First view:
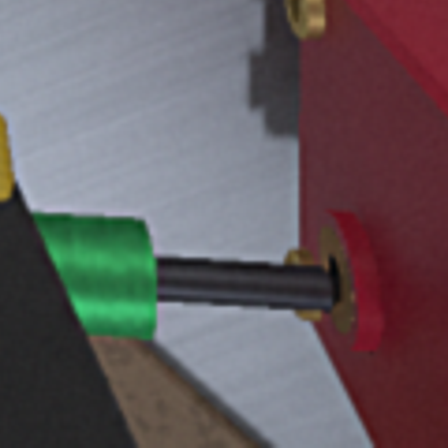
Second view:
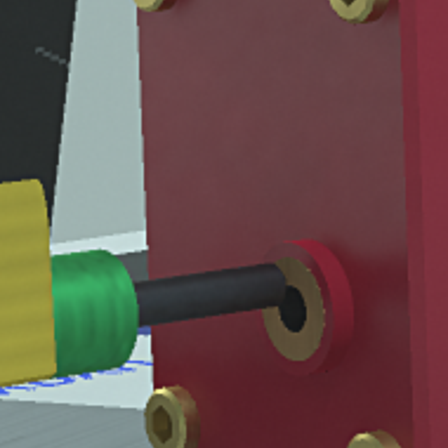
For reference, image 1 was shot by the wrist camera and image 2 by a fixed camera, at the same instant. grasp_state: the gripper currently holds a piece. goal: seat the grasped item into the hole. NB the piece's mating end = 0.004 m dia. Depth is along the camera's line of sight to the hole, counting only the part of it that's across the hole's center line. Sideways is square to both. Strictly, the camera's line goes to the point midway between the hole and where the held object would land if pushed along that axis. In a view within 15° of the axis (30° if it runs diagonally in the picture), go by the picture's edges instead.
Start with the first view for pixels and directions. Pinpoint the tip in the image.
(331, 289)
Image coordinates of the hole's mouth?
(335, 278)
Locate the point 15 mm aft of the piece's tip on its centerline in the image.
(176, 279)
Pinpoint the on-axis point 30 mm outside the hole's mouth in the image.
(34, 266)
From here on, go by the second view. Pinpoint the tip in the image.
(278, 283)
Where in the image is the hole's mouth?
(292, 309)
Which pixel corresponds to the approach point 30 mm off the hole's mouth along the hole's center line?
(3, 355)
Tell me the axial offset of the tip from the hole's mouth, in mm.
1.2 mm
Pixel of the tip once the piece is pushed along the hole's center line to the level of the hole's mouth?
(288, 282)
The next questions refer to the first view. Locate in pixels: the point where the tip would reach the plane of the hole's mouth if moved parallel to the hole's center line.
(344, 289)
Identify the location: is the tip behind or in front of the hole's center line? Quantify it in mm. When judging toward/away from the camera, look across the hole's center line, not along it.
in front, 2.2 mm
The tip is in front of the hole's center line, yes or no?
yes
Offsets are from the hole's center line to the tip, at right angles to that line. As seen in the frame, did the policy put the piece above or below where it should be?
Below
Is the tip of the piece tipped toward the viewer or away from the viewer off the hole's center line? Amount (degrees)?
away, 1°
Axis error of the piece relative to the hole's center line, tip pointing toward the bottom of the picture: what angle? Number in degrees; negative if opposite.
1
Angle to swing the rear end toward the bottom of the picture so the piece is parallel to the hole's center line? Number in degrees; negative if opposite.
1
